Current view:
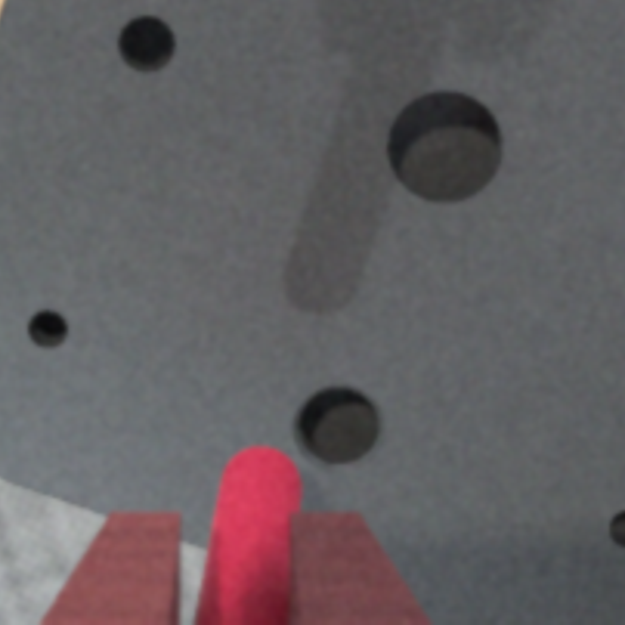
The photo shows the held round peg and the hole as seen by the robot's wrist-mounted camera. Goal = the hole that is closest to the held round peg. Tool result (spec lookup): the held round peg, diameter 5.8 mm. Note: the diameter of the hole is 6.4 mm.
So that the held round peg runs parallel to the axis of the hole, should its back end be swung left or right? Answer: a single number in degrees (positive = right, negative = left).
2
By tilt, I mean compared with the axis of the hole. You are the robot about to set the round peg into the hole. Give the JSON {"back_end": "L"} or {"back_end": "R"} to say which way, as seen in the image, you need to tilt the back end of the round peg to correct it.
{"back_end": "R"}
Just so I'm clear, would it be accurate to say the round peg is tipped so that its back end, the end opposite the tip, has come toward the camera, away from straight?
Yes
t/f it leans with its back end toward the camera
true
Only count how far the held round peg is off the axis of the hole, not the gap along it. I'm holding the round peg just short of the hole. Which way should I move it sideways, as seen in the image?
Right.
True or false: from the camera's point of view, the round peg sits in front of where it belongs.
True
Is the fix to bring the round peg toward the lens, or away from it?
Away from the lens, 1 mm.
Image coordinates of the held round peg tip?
[261, 486]
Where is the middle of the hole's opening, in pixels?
[339, 429]
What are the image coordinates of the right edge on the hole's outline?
[379, 428]
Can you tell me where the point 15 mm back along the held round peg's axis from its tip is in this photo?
[248, 586]
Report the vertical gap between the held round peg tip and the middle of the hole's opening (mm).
11 mm
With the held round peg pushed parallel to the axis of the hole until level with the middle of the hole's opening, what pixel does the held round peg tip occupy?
[262, 415]
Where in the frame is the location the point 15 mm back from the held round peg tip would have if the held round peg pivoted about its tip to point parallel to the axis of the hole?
[258, 614]
